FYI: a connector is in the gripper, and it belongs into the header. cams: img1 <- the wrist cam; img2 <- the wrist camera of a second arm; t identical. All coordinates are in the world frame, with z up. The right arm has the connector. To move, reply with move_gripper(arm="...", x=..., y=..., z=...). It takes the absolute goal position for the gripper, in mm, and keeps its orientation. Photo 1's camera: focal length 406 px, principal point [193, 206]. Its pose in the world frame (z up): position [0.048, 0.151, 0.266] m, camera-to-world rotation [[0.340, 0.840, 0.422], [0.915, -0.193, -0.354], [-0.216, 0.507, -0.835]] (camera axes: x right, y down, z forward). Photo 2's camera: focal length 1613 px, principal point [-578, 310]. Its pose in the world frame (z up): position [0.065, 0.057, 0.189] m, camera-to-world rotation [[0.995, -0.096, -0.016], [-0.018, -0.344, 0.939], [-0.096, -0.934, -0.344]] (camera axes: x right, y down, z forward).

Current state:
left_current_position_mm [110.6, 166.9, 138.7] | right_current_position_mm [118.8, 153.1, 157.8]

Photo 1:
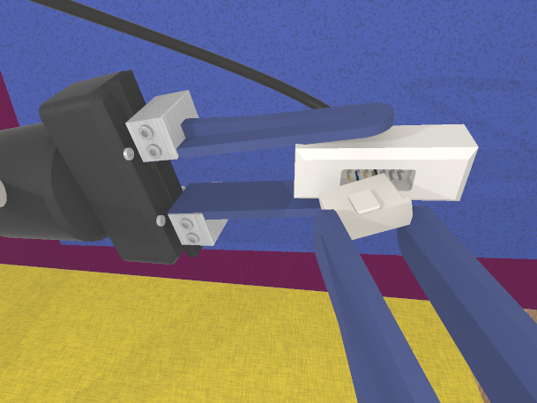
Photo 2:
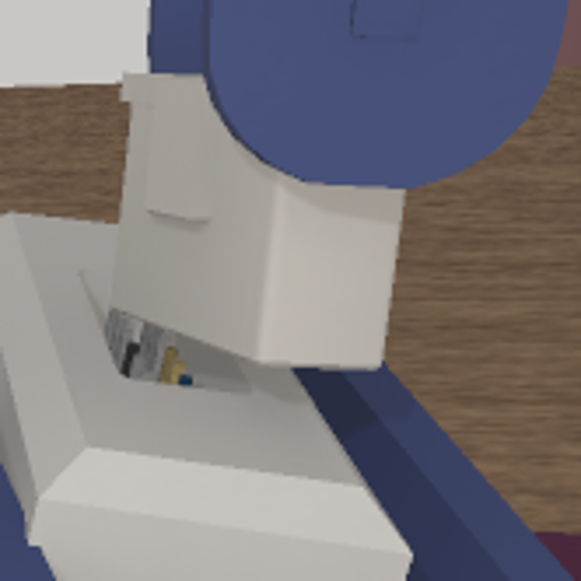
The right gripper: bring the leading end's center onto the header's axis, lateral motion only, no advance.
move_gripper(arm="right", x=117.8, y=160.5, z=158.2)
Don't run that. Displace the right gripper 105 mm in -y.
move_gripper(arm="right", x=118.8, y=48.1, z=157.8)
